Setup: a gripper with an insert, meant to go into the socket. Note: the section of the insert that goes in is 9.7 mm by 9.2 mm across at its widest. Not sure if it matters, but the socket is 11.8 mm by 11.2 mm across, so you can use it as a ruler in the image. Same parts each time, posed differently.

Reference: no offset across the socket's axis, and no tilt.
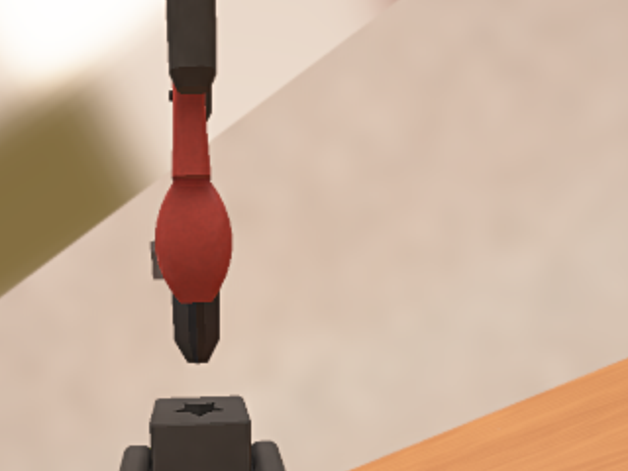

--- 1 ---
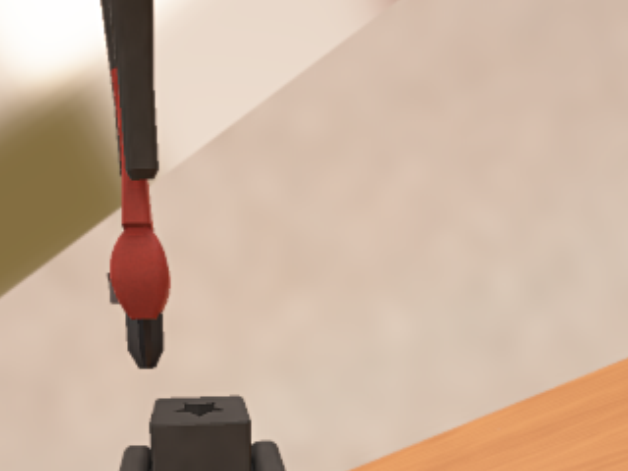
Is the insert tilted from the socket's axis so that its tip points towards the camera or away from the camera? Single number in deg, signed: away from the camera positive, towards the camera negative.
-10

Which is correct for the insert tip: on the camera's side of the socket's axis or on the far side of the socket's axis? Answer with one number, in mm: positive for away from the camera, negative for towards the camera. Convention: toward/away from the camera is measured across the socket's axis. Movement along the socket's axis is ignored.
29.6

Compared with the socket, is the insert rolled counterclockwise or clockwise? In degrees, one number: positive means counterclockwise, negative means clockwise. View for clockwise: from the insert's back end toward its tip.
1
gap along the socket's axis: 3.5 mm

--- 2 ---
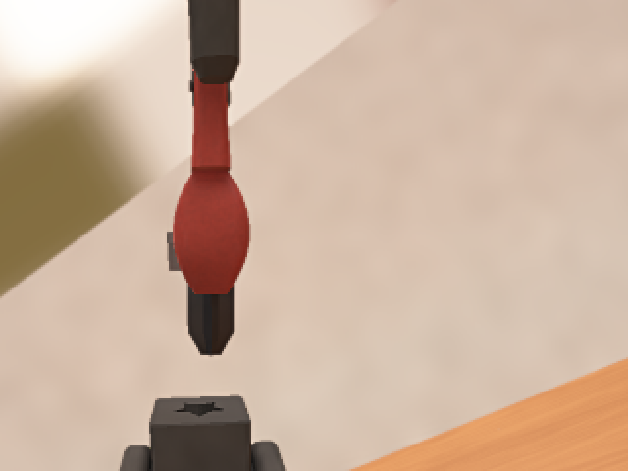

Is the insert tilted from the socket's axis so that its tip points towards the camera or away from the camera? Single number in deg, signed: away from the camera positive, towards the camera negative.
0

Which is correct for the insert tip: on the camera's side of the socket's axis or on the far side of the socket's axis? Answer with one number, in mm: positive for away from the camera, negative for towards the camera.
1.1

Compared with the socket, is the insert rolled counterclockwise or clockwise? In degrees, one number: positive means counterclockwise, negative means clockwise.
0
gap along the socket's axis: 11.8 mm
